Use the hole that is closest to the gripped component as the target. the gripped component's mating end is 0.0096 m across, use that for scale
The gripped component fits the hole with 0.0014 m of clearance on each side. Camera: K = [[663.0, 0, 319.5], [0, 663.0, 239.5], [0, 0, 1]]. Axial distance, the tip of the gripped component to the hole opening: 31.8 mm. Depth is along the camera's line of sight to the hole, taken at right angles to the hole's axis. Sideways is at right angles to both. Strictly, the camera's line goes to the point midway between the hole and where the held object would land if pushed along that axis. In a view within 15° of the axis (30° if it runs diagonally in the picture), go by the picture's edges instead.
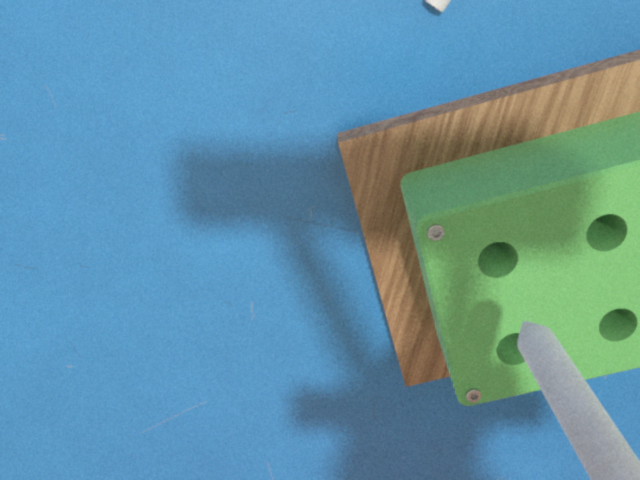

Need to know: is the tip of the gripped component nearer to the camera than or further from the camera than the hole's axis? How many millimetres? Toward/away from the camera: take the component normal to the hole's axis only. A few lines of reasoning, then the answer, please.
Leading end at (525, 324), hole at (498, 260)
Gap along the axis ≈ 31.8 mm
Pushed straight in, it lands at (496, 273)
Its miss has a component of 10.9 px further from the camera
Scale that way ≈ 2.86 px/mm
Offset = 10.9 / 2.86 = 3.8 mm
Final answer: 3.8 mm further

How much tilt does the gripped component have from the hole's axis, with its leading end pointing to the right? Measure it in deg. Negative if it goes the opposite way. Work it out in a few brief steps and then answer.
Leading end at (525, 324)
50 mm back along its center line: (602, 449)
If it were straight, that would be at (598, 452)
The difference has a component of 5.1 px to the right
At about 5.19 px/mm, that's 5.1 / 5.19 = 1.0 mm
Its rear end leans asin(1.0 / 50) = 1° that way, so its leading end points to the left
Final answer: -1

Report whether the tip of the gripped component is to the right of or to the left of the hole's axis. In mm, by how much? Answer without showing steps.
2.3 mm left
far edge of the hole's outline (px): (506, 275)
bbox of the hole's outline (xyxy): [478, 241, 518, 277]
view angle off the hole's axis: 29°
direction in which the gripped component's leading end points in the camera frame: [-0.01, -0.38, 0.93]
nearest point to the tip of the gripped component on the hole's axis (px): (527, 310)
